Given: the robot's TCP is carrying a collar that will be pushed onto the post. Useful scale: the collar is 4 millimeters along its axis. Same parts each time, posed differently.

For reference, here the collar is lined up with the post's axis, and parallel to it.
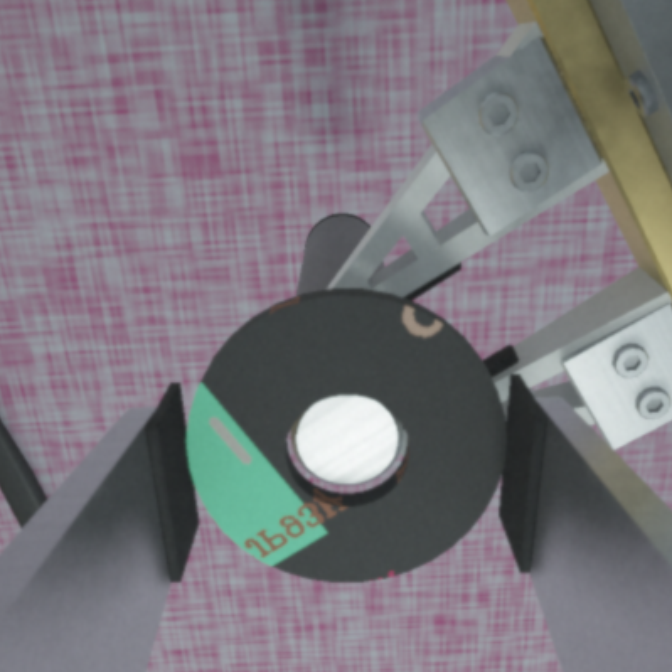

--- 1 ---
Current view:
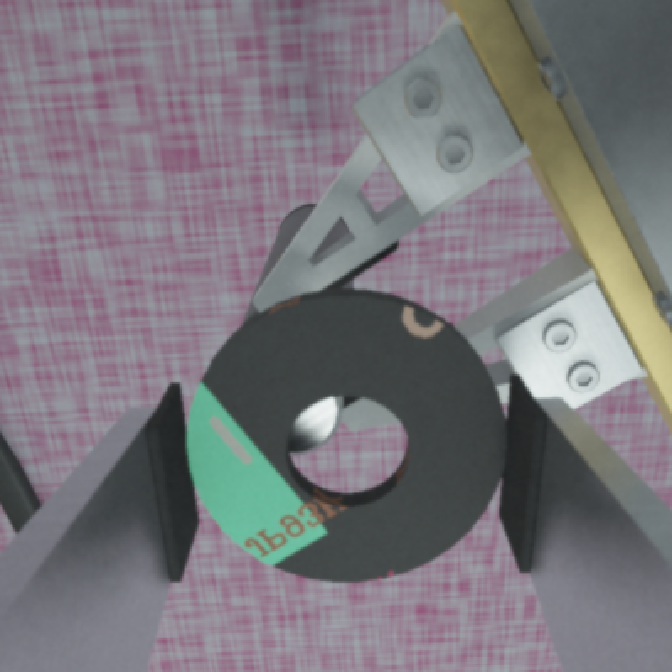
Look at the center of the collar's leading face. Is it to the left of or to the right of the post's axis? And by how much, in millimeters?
9 mm right
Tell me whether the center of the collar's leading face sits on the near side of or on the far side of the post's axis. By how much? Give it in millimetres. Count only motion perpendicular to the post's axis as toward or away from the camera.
1 mm to the far side
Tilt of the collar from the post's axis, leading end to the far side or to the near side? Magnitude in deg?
0.3° to the near side
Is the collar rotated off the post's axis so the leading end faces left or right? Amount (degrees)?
0.4° right
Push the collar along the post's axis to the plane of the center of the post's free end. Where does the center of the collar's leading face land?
(346, 420)
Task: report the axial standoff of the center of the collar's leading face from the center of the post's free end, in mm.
7

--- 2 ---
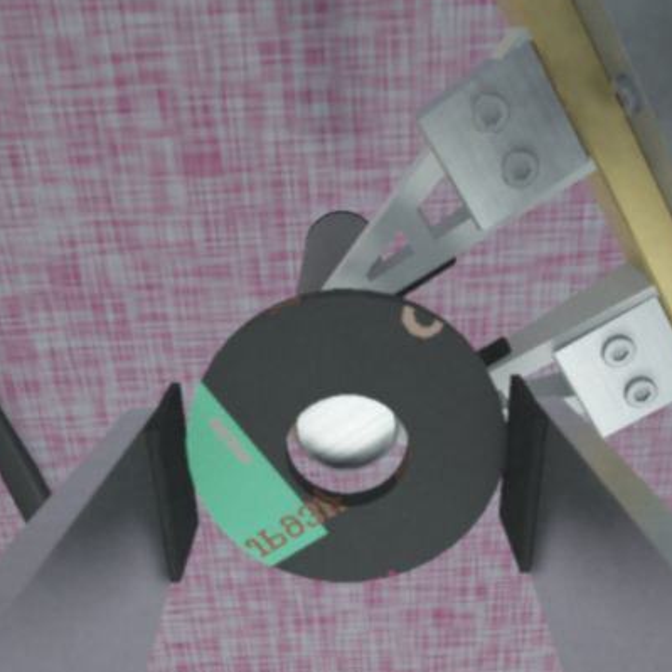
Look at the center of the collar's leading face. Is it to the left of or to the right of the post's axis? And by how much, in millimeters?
0 mm
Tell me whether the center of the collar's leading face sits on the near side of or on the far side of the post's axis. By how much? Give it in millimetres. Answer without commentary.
0 mm
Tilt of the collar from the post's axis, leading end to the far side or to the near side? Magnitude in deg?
0.2° to the near side
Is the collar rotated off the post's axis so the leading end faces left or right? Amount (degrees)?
0.0°
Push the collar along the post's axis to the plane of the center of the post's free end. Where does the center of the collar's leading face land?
(346, 426)
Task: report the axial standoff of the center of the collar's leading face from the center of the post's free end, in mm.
5

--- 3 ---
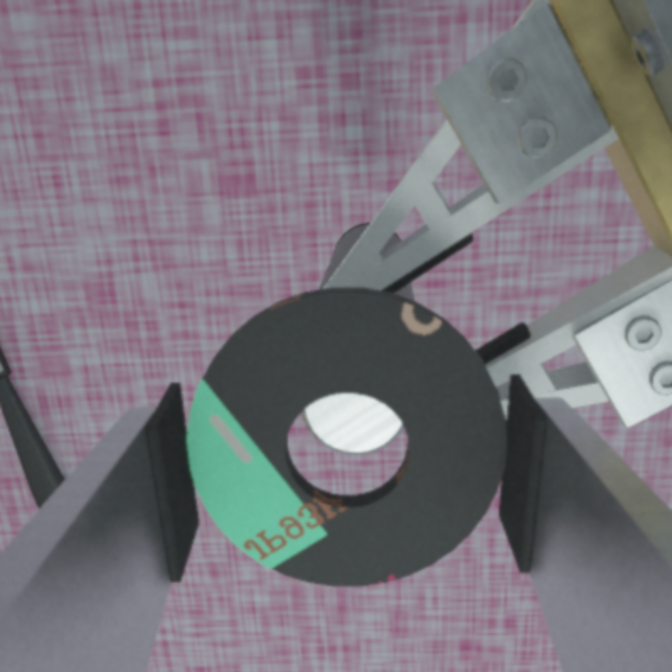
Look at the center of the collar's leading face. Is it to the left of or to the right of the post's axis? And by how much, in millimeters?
1 mm left
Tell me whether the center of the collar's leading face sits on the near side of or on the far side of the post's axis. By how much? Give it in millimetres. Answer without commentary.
4 mm to the far side
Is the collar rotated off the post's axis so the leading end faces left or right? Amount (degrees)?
2.2° left
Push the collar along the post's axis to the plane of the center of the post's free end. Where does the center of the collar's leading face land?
(348, 434)
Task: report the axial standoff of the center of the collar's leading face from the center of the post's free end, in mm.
3

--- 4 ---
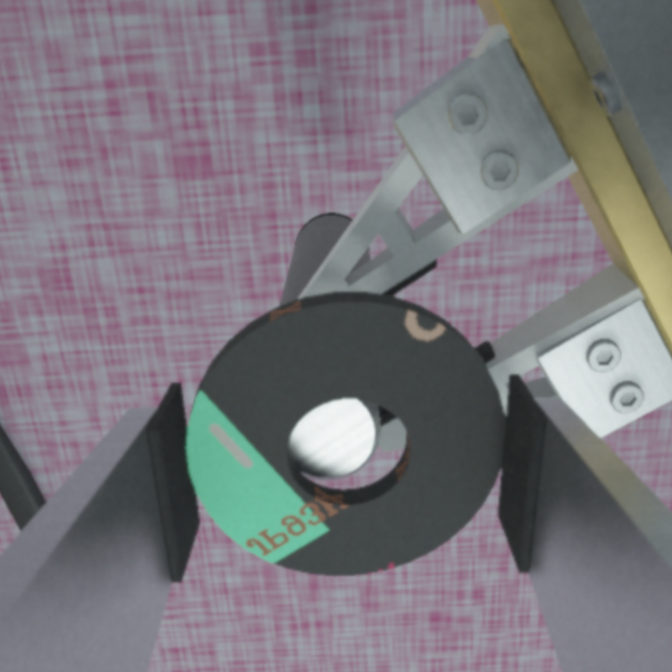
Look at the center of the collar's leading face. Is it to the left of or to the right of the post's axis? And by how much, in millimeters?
3 mm right
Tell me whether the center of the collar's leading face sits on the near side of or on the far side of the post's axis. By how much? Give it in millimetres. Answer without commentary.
0 mm
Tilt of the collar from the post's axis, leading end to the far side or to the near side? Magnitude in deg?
5.0° to the near side
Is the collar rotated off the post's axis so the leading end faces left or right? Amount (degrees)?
3.7° left
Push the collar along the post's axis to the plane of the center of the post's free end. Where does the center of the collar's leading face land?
(346, 432)
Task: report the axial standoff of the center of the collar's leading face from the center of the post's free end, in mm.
2
